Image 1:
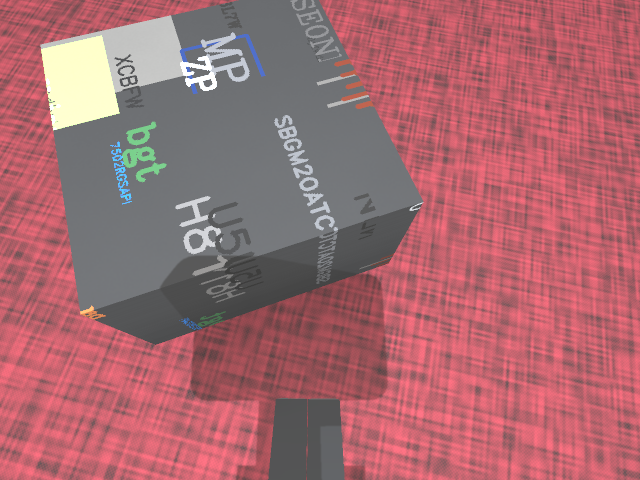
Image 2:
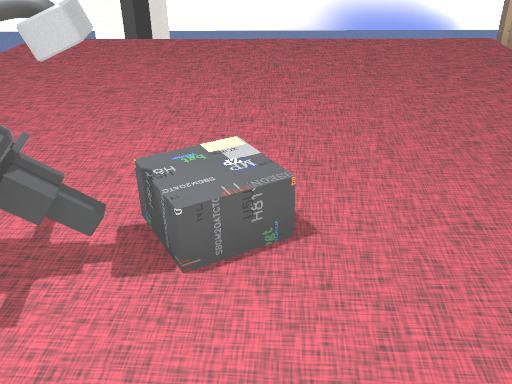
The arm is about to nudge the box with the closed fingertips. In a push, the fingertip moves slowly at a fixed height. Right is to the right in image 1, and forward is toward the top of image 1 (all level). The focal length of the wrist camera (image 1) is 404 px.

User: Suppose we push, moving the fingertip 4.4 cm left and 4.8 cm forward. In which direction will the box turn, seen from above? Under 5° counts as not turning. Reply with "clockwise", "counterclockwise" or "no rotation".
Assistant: clockwise
